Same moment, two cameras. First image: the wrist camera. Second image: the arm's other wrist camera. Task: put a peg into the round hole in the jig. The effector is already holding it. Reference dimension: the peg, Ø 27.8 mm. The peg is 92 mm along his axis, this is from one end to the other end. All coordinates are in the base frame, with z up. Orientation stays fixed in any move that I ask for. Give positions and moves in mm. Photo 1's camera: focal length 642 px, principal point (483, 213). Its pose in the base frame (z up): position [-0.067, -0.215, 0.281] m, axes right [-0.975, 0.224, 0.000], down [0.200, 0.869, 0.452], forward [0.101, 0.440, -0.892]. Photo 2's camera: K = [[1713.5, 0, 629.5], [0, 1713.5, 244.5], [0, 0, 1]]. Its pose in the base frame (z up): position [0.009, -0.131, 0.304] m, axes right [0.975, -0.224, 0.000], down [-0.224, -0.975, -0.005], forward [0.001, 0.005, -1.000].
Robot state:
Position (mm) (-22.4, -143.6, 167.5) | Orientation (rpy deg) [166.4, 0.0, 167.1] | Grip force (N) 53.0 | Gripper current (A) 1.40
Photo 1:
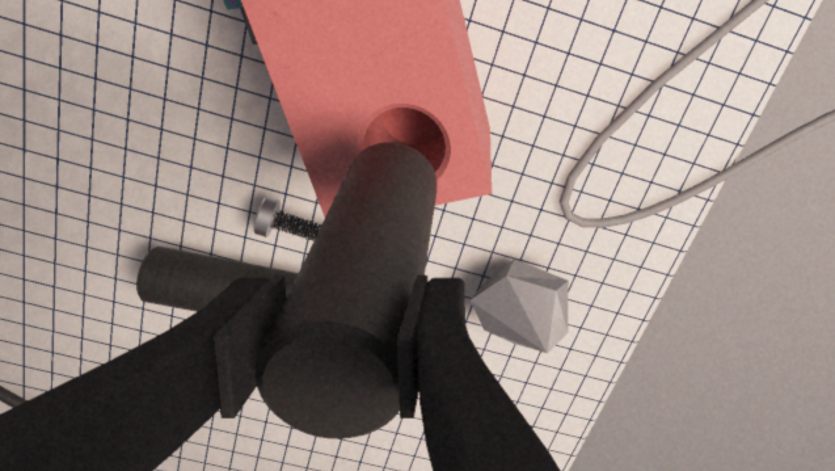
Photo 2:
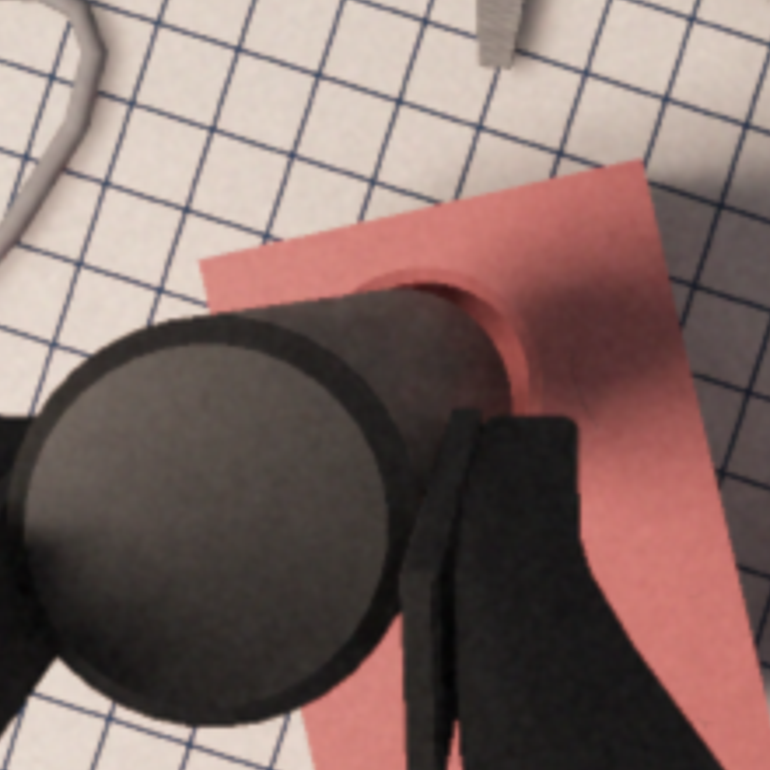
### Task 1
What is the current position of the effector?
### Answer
(-22.4, -143.6, 167.5)

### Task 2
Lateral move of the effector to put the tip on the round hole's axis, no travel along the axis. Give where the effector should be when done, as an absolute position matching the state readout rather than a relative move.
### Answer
(-22.8, -143.7, 167.5)
